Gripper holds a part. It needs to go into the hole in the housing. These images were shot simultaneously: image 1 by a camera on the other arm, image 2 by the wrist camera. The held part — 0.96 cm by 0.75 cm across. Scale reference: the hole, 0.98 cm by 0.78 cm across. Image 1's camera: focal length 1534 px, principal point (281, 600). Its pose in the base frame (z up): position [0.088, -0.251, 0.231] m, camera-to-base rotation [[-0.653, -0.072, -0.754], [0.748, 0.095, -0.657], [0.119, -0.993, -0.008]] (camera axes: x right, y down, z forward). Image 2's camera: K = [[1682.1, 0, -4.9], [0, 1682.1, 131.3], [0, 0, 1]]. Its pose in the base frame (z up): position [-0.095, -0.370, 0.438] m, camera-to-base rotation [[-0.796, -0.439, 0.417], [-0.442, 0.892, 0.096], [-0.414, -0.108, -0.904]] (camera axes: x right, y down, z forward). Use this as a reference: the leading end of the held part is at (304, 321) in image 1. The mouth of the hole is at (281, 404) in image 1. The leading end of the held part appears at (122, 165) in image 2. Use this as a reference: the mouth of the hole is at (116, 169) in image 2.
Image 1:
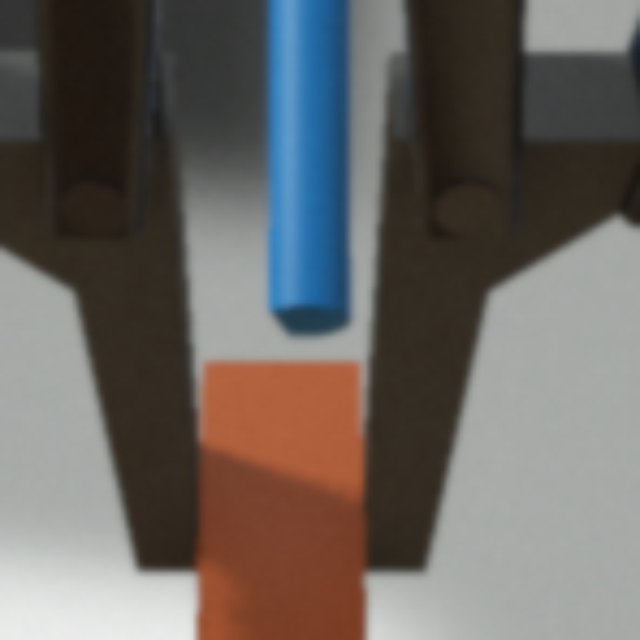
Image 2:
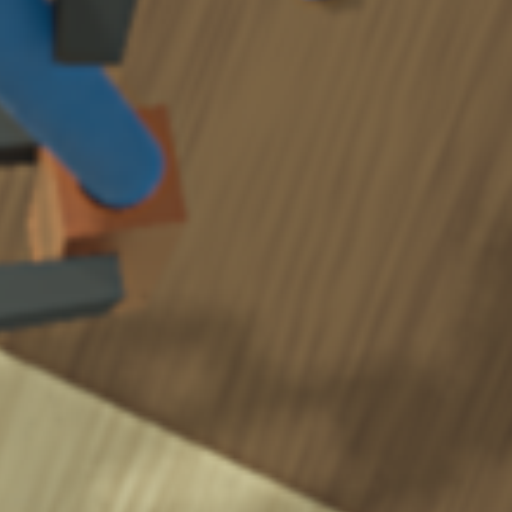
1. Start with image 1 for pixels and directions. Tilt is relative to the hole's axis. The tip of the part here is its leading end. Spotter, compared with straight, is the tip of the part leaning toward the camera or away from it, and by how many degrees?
Away from the camera, 17.6°
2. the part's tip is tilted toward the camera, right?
no
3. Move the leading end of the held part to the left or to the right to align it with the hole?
Left
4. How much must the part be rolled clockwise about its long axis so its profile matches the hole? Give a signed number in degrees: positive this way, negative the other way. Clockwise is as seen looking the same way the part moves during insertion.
-14.8
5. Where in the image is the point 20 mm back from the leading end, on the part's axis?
(305, 138)
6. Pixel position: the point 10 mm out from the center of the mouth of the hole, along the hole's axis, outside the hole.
(281, 323)
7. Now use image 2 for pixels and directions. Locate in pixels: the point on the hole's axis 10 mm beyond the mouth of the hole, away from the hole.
(124, 144)
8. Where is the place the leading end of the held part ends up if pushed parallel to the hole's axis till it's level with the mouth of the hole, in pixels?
(114, 189)
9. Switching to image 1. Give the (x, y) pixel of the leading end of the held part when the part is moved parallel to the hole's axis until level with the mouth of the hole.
(305, 400)
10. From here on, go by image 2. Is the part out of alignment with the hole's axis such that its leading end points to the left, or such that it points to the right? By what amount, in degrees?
15.6° right
